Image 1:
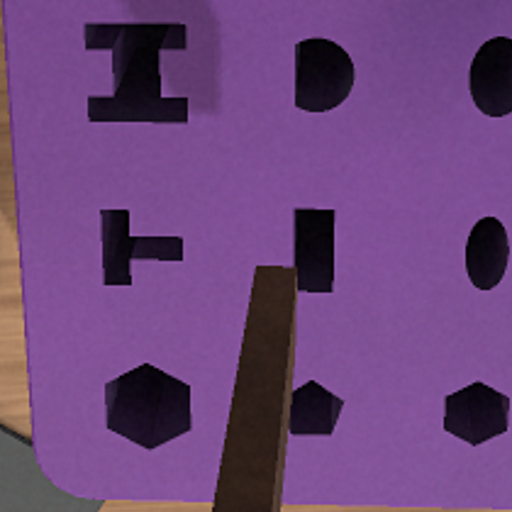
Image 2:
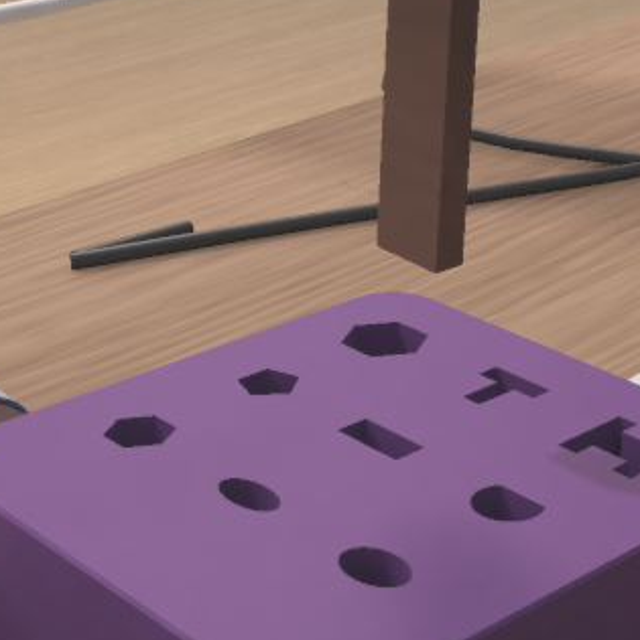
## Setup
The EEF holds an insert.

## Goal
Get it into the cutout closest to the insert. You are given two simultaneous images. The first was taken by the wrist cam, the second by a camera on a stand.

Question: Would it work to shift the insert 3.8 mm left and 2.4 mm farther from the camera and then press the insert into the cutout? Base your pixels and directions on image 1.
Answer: Not yet. That move goes the wrong way. Swing the insert's tail end 2.5° farther from the camera, pivoting on its tip. Move the insert 3.8 mm right and 2.4 mm farther from the camera. Then guide it straight in.
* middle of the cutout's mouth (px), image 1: [313, 251]
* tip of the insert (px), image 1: [275, 311]
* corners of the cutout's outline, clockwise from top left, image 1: [294, 208], [334, 209], [333, 292], [293, 291]
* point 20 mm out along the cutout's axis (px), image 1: [311, 318]
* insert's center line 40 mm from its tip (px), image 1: [252, 486]
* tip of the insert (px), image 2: [419, 255]
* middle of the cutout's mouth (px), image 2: [380, 438]
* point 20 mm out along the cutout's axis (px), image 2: [381, 289]
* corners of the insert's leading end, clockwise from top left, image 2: [376, 246], [403, 237], [462, 264], [435, 273]
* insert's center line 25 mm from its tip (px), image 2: [430, 54]
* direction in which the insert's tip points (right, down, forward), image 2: [-0.04, 0.93, 0.36]
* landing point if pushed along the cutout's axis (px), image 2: [417, 436]
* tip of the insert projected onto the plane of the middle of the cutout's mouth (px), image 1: [283, 230]
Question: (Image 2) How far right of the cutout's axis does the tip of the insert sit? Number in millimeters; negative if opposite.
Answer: +4.5
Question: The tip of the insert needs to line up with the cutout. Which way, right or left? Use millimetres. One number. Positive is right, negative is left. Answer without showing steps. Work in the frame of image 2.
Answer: -4.5
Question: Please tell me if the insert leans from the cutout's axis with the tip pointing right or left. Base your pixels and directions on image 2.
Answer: left
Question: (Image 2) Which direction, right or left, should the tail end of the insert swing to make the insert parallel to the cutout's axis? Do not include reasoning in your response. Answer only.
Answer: left
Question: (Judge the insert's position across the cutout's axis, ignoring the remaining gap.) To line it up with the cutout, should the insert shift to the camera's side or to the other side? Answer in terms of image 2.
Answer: the camera's side
